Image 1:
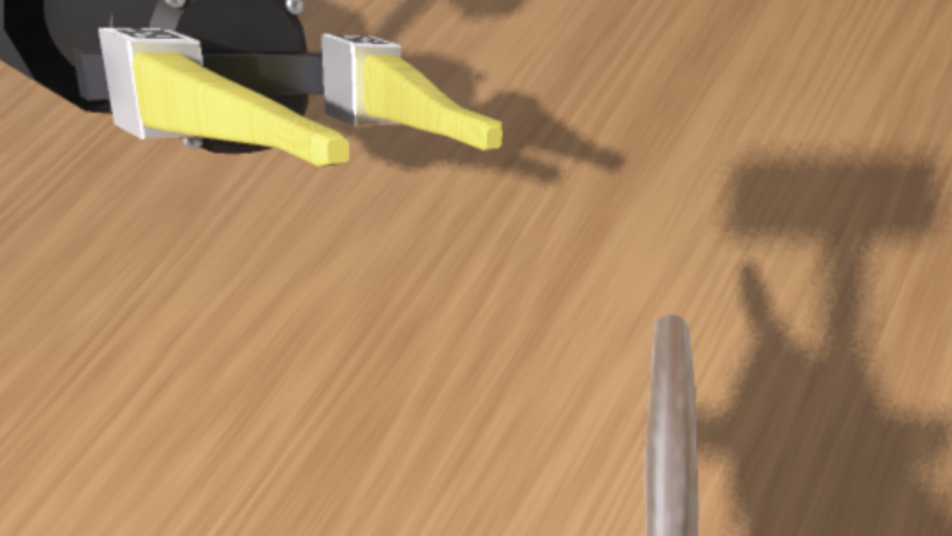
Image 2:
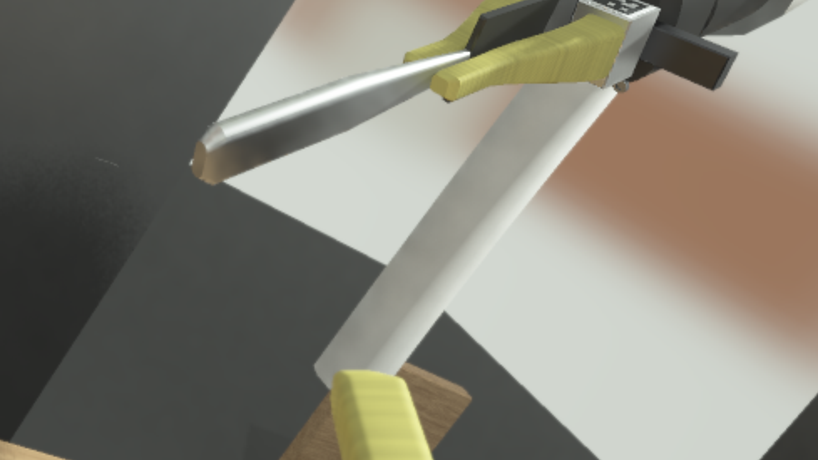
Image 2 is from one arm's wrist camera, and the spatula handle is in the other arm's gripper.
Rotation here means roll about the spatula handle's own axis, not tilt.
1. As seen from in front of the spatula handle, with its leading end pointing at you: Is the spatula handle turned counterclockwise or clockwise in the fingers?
Clockwise
